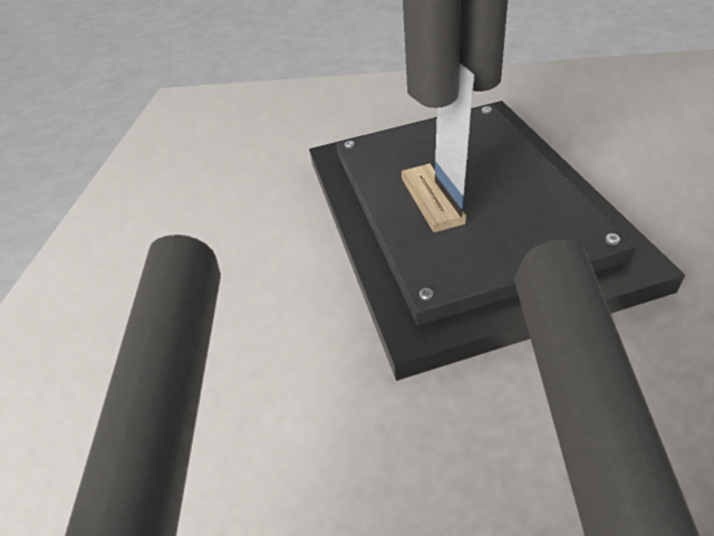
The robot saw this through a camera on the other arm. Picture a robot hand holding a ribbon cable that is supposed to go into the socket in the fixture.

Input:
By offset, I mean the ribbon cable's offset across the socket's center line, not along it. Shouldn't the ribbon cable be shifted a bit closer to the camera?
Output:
No
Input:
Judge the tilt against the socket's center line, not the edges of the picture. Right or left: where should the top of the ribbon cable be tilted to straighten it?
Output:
left
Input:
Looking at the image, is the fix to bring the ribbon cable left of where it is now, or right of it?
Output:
The fix is to bring it left.
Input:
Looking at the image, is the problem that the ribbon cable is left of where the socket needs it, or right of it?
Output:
It's right of it.
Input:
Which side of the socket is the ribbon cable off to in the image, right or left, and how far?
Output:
Right, 6.1 mm
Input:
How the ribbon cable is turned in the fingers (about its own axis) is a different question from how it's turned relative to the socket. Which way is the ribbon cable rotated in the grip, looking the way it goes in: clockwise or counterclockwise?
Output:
clockwise
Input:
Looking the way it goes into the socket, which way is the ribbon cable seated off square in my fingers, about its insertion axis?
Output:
Clockwise
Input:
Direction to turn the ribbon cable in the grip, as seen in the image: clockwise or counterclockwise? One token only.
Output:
counterclockwise
